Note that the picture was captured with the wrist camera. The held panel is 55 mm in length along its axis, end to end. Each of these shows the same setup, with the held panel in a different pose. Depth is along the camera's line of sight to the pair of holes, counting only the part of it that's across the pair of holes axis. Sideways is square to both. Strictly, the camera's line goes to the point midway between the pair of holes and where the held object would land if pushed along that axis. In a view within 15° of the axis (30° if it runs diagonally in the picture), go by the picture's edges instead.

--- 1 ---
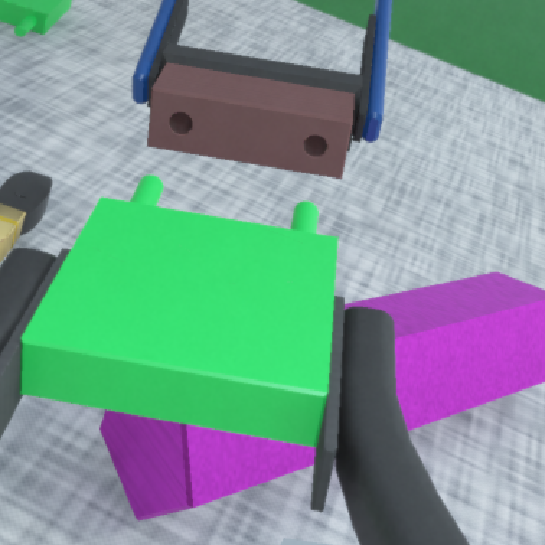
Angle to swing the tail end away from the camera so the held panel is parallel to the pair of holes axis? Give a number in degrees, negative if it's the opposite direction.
0
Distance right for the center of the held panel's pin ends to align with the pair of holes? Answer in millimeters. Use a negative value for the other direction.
0.0
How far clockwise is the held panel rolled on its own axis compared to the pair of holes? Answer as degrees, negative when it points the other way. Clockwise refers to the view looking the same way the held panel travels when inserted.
0
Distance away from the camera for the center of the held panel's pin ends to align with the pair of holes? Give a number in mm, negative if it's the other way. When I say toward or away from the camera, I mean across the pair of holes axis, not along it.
0.0
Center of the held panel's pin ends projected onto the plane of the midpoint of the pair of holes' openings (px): (247, 134)
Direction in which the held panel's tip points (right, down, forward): [0.10, -0.40, 0.91]

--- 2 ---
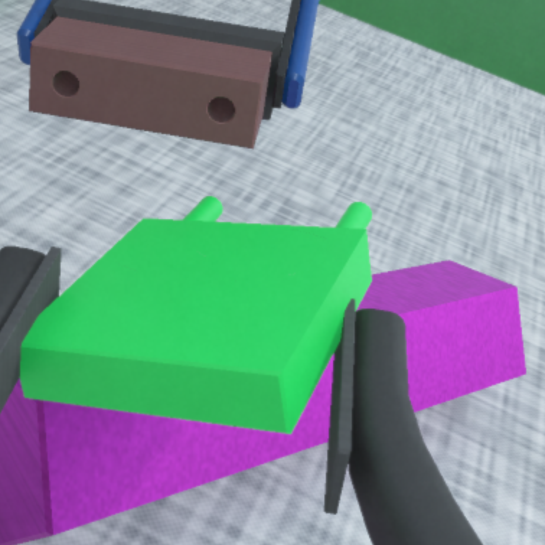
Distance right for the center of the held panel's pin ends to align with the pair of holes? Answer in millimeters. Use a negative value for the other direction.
-31.2
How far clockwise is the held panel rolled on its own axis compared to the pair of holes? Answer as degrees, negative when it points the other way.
-16
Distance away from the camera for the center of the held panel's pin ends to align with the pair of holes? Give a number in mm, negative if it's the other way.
-9.1
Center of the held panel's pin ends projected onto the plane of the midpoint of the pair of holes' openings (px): (286, 196)
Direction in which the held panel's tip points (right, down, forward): [0.35, -0.35, 0.87]

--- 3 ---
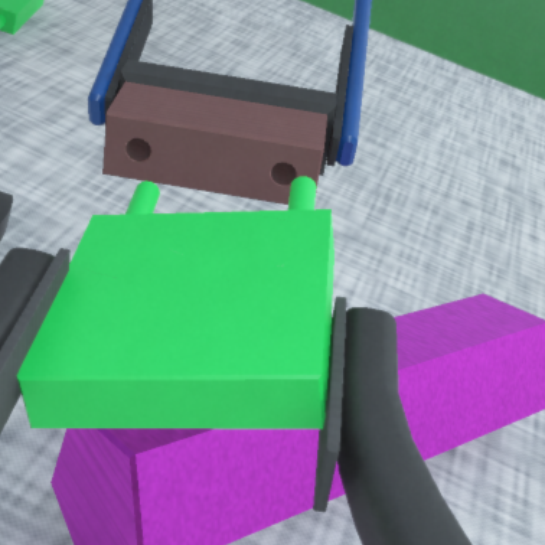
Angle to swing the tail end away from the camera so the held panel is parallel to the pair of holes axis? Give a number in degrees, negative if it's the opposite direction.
-2
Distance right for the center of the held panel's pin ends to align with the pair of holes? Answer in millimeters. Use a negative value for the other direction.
-4.1
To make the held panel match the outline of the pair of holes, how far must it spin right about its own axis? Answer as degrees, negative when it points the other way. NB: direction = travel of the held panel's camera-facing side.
+12
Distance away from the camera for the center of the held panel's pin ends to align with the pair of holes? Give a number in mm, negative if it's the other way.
+2.2
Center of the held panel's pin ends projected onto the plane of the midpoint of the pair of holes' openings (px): (233, 158)
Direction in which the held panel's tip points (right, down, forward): [0.09, -0.46, 0.89]

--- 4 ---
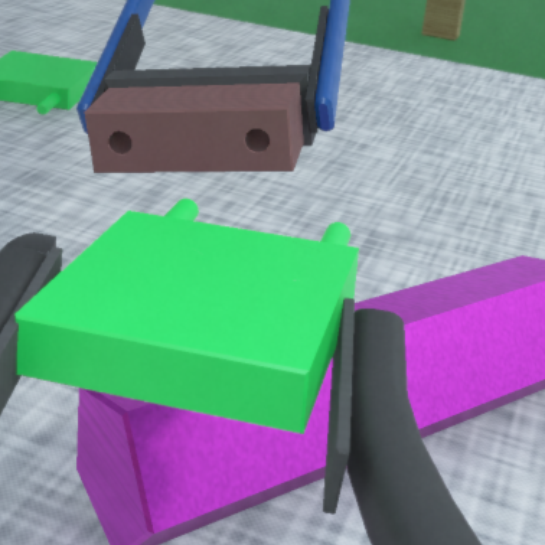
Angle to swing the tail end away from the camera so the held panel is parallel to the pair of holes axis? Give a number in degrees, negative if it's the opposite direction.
+2
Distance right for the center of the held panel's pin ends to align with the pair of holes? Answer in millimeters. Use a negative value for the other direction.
-19.8
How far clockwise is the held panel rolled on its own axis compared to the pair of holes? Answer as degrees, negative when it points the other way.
+8
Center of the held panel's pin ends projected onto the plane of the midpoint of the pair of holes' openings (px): (277, 179)
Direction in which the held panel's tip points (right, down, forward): [0.25, -0.27, 0.93]

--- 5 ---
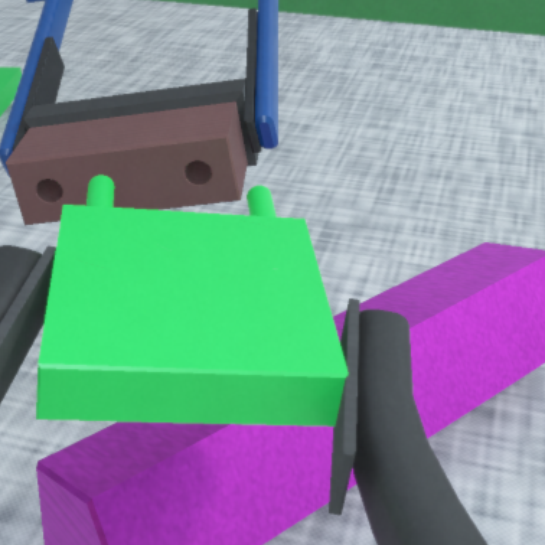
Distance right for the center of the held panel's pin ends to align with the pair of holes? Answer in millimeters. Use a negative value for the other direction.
-10.5
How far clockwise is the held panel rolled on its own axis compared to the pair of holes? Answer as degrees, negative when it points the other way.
+17
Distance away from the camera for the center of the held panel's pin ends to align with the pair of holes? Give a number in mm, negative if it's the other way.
+4.4
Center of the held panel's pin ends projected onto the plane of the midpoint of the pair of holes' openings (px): (183, 182)
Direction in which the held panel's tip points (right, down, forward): [-0.11, -0.43, 0.89]

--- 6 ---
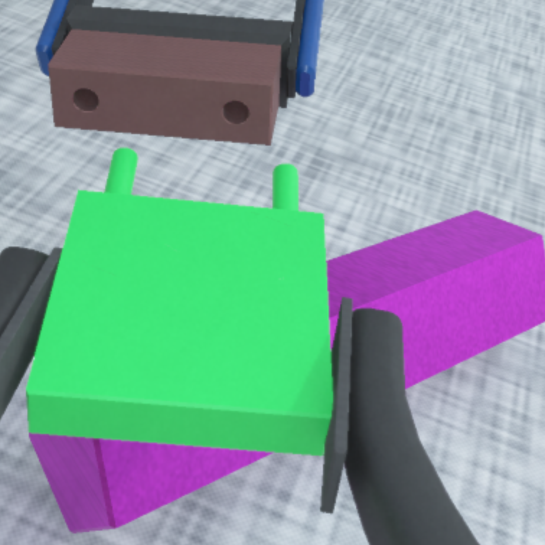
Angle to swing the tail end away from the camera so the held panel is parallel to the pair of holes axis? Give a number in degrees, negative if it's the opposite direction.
-4
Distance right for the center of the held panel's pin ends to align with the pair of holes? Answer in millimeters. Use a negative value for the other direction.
-11.4
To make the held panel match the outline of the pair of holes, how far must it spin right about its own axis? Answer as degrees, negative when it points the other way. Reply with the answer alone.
-5
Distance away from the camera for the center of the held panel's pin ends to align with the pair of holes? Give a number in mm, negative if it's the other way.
-0.6
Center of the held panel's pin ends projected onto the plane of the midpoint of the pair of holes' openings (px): (216, 129)
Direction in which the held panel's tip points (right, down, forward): [0.01, -0.60, 0.80]

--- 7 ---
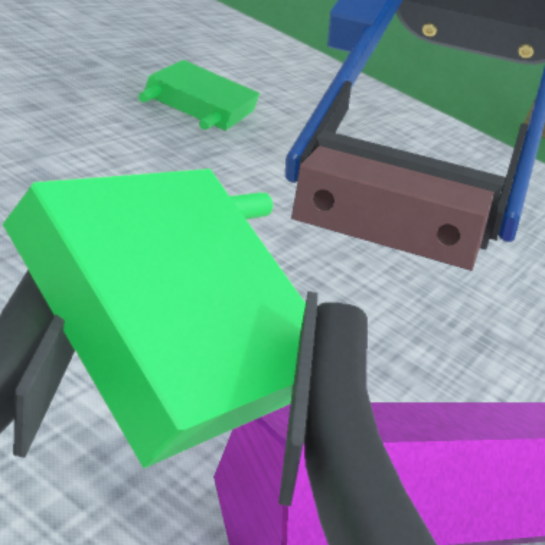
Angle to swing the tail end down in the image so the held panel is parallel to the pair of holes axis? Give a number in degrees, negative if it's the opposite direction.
+12
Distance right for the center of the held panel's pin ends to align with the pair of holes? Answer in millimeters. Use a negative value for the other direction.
+4.7
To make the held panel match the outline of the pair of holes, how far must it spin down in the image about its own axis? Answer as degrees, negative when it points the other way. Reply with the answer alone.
-31
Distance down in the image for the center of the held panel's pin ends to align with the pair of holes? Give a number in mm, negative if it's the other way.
+5.8
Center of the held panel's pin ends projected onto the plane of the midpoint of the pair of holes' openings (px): (364, 190)
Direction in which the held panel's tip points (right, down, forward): [0.58, -0.01, 0.81]
